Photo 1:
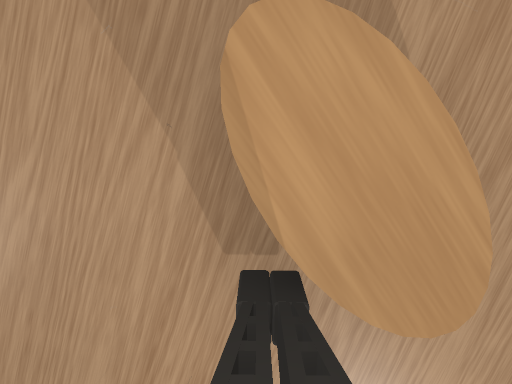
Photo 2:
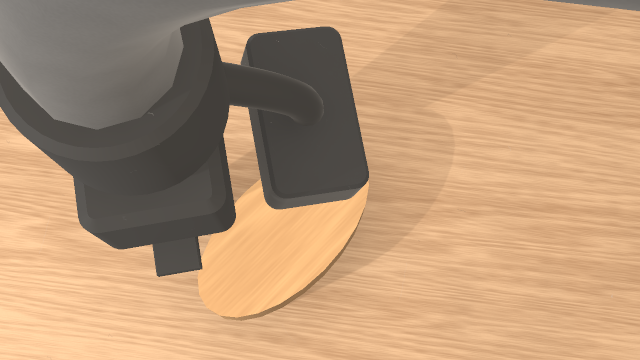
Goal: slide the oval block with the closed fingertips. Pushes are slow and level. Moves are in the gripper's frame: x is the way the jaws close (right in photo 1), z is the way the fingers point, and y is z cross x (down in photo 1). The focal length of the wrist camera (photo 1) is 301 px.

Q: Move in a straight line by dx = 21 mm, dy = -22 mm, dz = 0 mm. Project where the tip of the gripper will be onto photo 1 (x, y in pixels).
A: (334, 227)

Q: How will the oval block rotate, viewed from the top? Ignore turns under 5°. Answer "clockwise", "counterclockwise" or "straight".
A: counterclockwise
